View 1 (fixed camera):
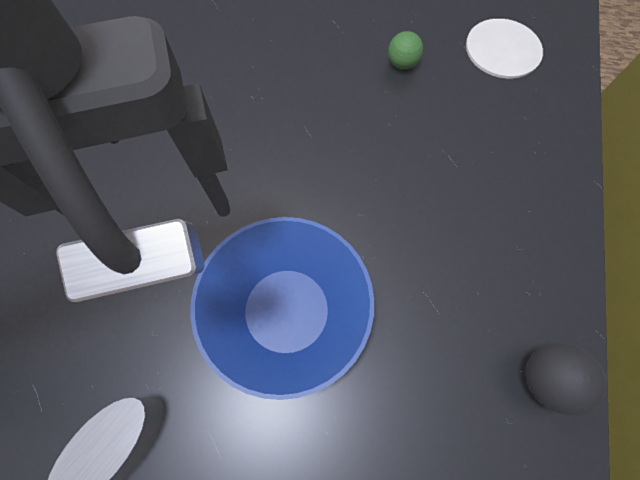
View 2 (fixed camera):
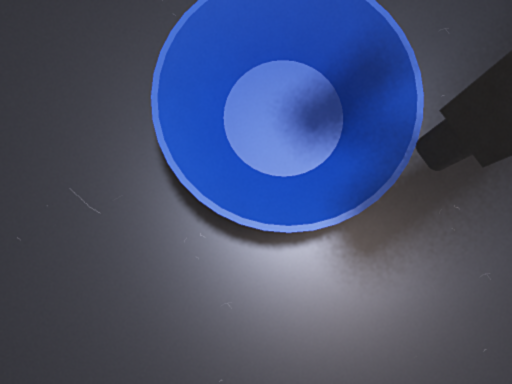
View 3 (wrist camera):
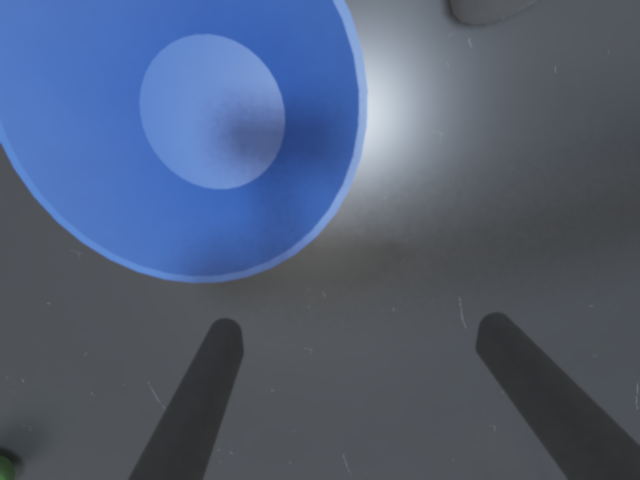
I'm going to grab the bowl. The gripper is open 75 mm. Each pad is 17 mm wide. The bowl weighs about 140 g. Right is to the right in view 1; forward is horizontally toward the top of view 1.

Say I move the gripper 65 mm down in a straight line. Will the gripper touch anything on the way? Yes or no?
Yes
